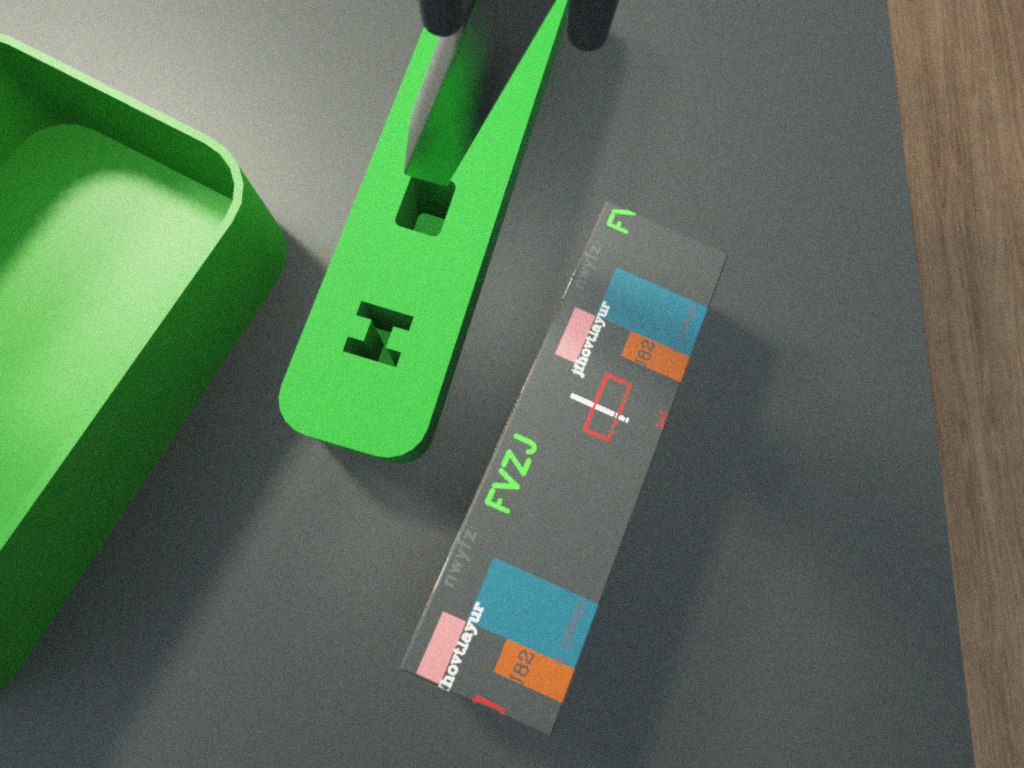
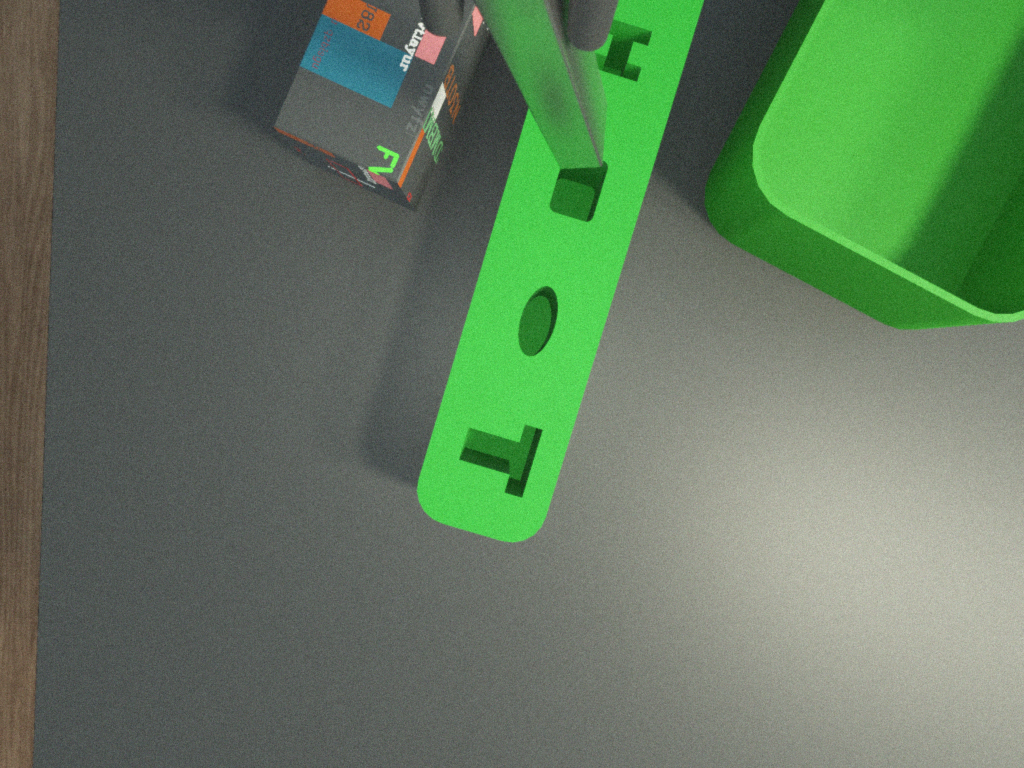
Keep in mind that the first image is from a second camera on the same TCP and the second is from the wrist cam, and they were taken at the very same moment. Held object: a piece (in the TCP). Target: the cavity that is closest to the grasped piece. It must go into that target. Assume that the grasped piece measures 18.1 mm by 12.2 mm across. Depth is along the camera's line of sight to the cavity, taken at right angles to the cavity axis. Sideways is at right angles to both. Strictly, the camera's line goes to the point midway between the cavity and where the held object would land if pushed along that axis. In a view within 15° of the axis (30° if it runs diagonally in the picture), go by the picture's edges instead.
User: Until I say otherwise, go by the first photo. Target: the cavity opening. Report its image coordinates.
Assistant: (425, 203)

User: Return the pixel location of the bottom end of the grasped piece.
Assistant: (428, 150)

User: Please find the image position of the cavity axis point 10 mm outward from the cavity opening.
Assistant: (423, 186)

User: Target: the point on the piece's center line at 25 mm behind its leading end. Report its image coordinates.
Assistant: (455, 93)

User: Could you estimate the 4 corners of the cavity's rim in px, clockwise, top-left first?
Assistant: (413, 169), (457, 182), (438, 238), (392, 224)

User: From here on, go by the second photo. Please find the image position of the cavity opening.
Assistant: (578, 186)

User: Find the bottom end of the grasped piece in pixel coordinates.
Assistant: (583, 136)

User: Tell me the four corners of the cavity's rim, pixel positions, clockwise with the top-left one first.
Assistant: (566, 148), (609, 162), (591, 223), (547, 210)

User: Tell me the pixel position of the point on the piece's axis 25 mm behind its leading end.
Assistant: (564, 86)

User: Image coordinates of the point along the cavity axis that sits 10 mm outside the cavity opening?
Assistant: (582, 176)

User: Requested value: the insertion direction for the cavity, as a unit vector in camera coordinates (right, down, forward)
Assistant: [-0.01, -0.04, 1.00]

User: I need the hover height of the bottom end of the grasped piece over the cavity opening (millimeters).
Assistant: 32.5

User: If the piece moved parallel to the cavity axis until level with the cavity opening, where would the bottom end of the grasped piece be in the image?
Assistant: (569, 176)

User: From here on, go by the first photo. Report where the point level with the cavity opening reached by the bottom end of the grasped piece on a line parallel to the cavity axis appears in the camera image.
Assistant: (435, 212)

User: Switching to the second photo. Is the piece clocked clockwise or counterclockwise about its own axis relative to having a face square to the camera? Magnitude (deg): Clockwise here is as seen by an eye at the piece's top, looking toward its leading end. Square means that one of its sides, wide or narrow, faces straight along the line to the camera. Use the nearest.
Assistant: 24 degrees clockwise

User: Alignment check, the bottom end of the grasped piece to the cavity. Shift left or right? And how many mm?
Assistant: 4.1 mm right

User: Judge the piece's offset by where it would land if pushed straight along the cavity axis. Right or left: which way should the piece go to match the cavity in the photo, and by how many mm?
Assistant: Right, 4.1 mm

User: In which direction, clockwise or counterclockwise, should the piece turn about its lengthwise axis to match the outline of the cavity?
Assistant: clockwise

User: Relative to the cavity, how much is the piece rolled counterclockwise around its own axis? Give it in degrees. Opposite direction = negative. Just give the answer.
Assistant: 13

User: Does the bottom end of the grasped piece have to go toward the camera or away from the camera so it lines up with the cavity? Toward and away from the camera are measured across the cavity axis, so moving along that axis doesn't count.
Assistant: toward

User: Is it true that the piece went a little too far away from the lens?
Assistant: Yes

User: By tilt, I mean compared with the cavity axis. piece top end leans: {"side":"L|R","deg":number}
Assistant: {"side":"L","deg":18}

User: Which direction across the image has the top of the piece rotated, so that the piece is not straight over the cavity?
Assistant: Left
